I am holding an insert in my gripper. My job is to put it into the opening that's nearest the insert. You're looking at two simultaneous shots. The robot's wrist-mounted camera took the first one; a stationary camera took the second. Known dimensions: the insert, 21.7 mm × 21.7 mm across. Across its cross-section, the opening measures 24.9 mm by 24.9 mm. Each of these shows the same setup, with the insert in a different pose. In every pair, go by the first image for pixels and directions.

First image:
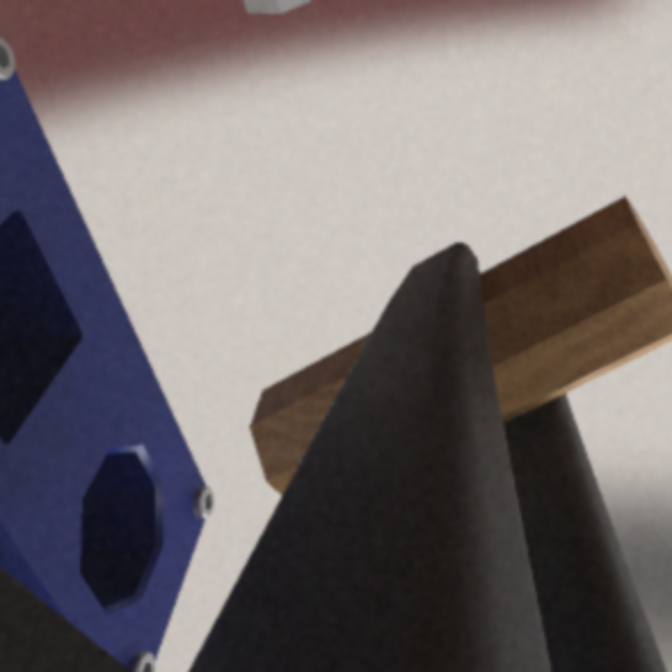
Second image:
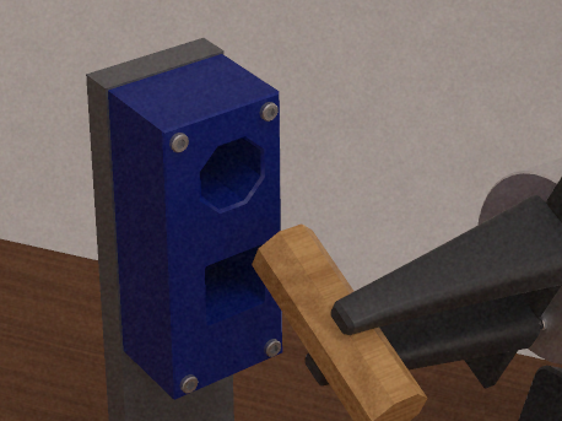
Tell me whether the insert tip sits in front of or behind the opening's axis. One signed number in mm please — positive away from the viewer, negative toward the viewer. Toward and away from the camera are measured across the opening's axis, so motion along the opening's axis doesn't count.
-6.4
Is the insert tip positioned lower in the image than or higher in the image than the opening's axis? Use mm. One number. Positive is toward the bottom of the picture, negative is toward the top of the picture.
-9.4
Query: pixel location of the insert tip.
(296, 448)
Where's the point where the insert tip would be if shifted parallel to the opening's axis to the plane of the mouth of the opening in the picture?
(108, 470)

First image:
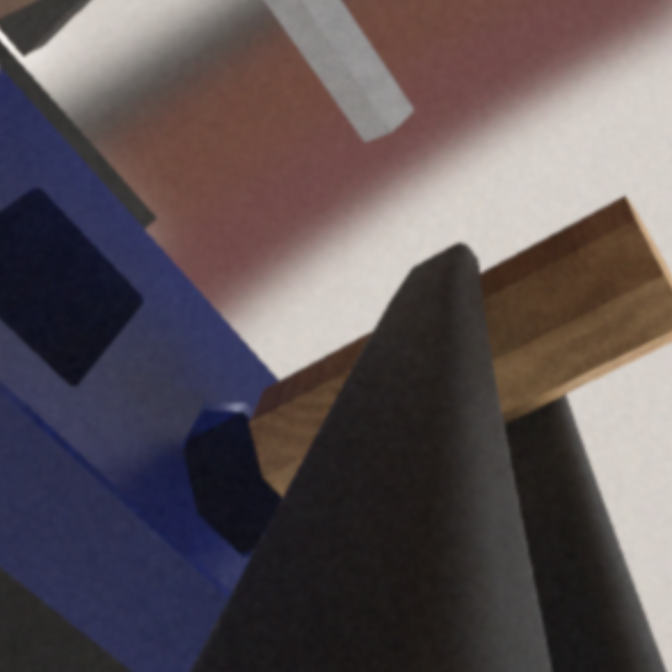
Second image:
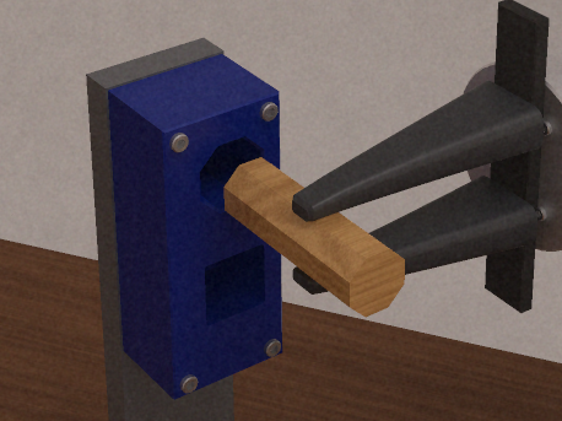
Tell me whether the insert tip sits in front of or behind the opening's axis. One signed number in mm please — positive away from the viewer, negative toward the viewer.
0.0
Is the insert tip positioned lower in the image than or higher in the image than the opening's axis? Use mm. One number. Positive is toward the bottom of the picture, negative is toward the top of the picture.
0.0
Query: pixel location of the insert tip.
(296, 448)
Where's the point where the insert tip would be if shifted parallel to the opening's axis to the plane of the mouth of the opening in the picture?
(245, 475)

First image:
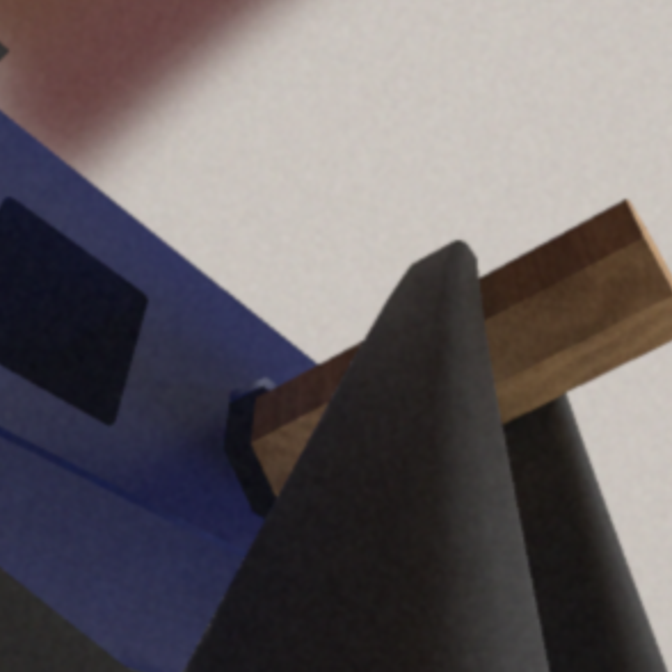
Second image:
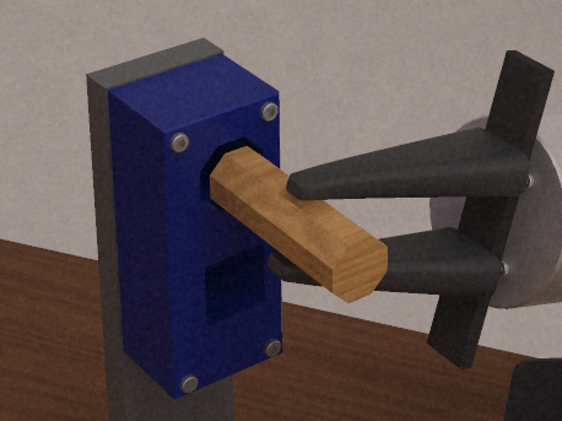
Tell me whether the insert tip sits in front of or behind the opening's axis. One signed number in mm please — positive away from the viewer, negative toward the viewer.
0.4
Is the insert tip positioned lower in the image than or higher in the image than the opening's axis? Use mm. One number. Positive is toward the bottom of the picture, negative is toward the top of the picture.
0.3
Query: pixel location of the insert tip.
(297, 449)
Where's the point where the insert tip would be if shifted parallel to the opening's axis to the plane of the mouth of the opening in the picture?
(284, 455)

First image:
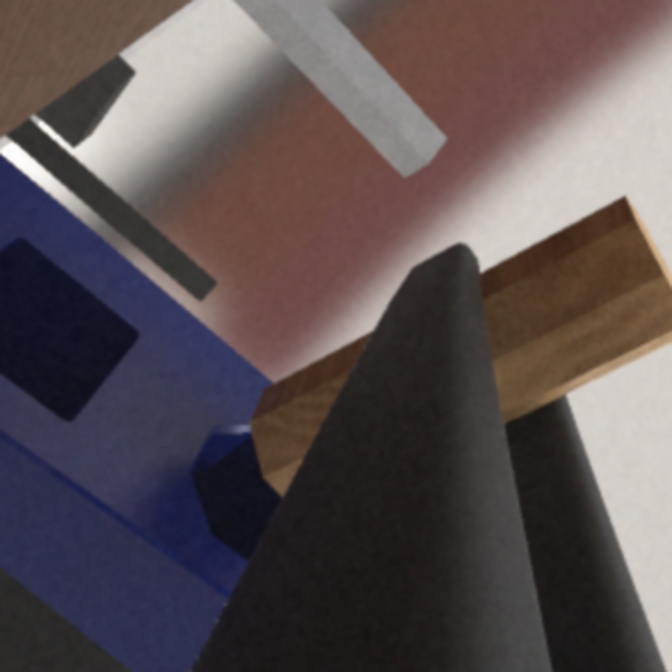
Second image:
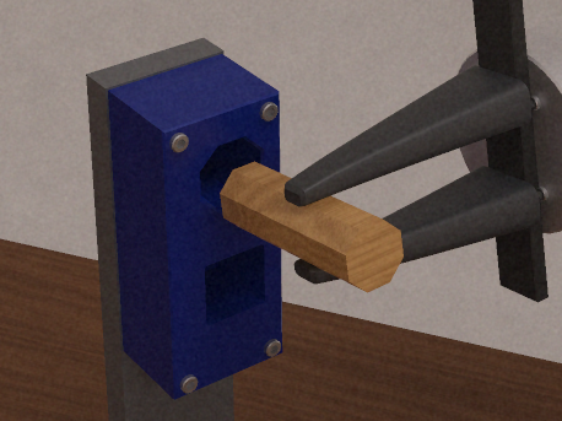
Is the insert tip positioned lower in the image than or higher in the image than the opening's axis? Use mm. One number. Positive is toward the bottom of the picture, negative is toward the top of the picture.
-2.4
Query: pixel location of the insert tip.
(296, 448)
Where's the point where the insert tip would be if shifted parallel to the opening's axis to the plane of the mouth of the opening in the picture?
(253, 481)

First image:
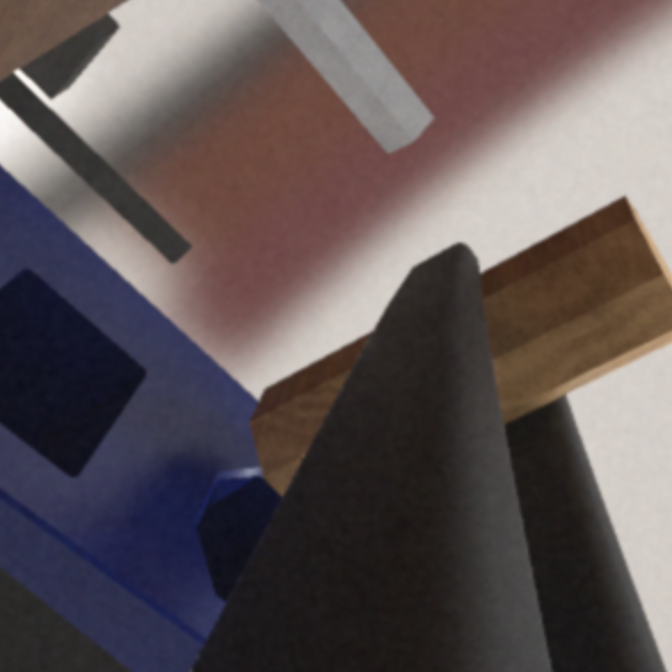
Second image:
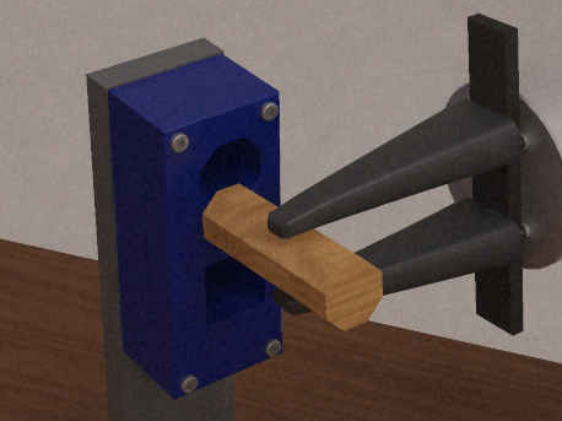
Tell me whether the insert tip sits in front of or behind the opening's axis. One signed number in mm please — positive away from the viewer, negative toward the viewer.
3.8
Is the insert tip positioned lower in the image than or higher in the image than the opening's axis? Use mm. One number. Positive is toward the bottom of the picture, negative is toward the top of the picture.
-10.9
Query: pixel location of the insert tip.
(296, 448)
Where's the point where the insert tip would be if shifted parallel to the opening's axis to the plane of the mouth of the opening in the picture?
(248, 479)
